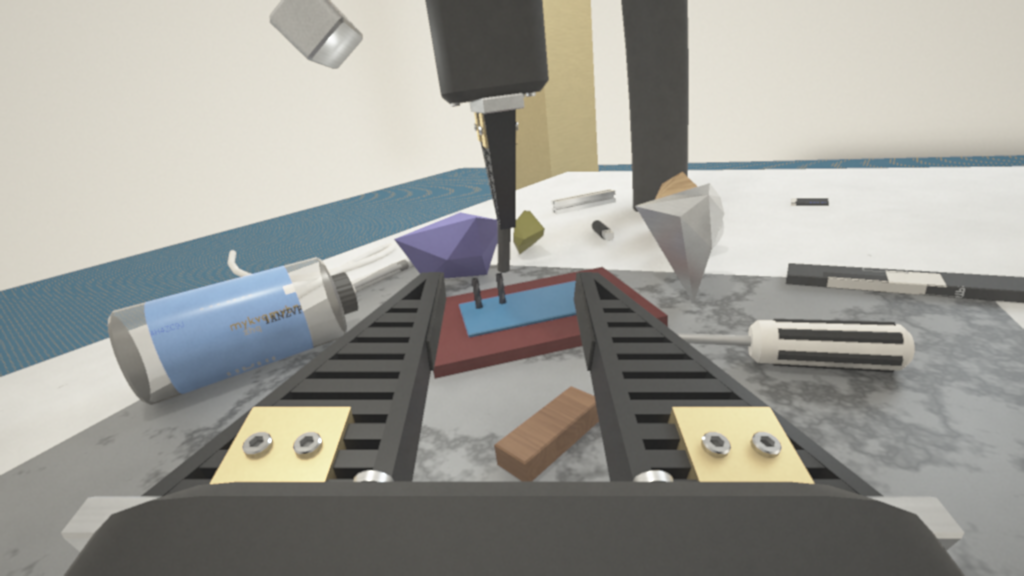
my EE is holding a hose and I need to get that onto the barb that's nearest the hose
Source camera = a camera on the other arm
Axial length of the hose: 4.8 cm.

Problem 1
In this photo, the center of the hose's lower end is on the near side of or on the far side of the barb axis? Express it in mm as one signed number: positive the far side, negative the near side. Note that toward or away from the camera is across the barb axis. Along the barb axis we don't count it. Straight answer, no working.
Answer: 2.5
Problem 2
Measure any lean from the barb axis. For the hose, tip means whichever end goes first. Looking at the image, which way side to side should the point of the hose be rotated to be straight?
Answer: Right
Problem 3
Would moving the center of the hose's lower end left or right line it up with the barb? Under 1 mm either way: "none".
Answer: left
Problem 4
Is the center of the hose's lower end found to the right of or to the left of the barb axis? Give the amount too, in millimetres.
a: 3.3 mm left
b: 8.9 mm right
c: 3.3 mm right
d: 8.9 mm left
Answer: c
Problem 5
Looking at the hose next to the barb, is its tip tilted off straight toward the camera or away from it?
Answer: Its tip is tilted off away from the camera.
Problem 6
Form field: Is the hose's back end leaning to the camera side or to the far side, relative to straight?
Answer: The back end leans 8° to the camera side.
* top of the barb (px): (498, 273)
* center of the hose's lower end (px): (503, 270)
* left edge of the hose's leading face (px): (497, 270)
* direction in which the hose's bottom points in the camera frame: [-0.02, 0.86, 0.51]
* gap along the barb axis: 1.2 mm
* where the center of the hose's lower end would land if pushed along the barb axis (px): (503, 271)
